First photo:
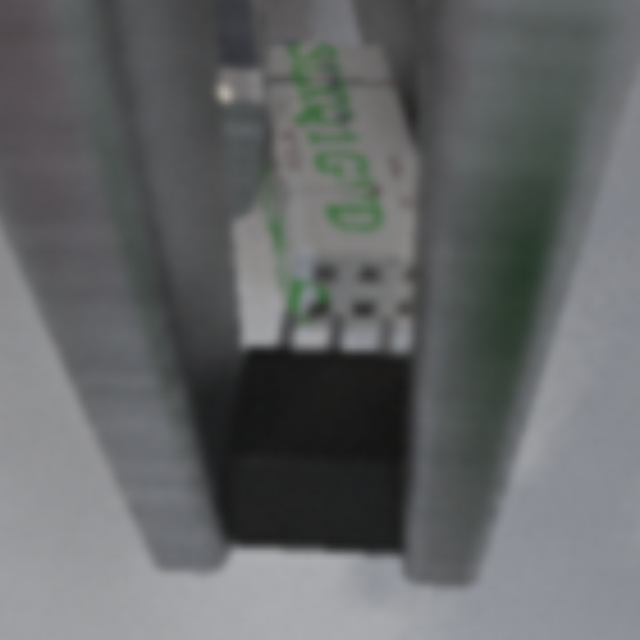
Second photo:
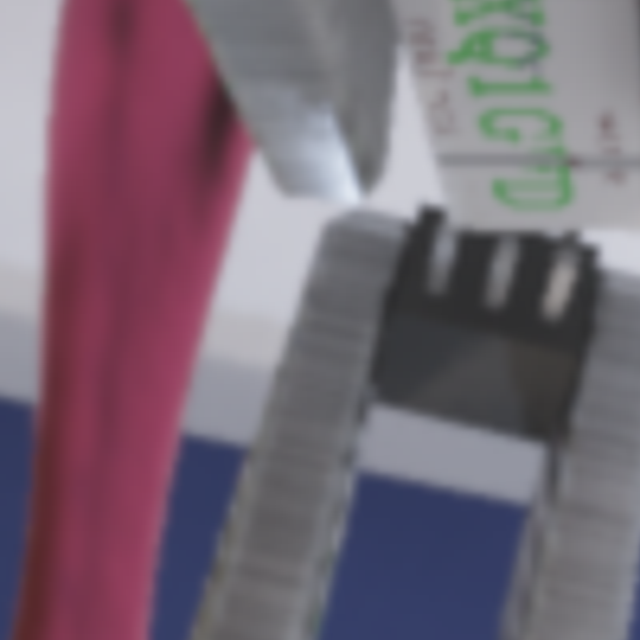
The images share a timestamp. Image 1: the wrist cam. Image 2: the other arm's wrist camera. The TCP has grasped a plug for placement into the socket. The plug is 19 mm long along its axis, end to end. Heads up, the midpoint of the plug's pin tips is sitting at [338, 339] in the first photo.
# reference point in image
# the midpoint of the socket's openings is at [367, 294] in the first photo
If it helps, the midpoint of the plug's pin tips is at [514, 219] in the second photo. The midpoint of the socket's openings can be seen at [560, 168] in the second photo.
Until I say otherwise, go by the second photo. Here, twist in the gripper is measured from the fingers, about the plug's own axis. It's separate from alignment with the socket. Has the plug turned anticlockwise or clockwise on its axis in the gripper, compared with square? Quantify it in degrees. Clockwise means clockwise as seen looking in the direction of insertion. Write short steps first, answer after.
Across its leading end, its midline runs from [446, 203] to [582, 236]
Square in the fingers, that would run from [446, 203] to [582, 236]
So it's rolled about 0°
Answer: 0°
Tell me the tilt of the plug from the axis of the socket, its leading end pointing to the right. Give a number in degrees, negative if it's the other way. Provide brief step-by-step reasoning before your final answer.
Leading end at [514, 219]
10 mm back along its center line: [490, 304]
If it were straight, that would be at [530, 295]
The difference has a component of 40.8 px to the left
At about 16.35 px/mm, that's 40.8 / 16.35 = 2.5 mm
Its rear end leans asin(2.5 / 10) = 14° that way, so its leading end points to the right
Answer: 14
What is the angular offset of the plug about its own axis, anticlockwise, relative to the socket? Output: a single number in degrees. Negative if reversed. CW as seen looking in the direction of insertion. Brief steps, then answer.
Across its leading end, its midline runs from [446, 203] to [582, 236]
Matched to the socket, that would run from [445, 210] to [583, 229]
So it's rolled about 7° anticlockwise
Answer: 7
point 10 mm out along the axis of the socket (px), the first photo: [389, 382]
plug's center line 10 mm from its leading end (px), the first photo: [326, 421]
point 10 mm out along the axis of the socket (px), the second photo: [574, 250]
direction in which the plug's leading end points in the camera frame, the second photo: [0.17, -0.36, -0.92]
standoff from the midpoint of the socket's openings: 5.6 mm
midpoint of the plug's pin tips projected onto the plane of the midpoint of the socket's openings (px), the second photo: [504, 172]
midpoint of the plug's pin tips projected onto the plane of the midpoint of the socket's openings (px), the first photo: [327, 290]
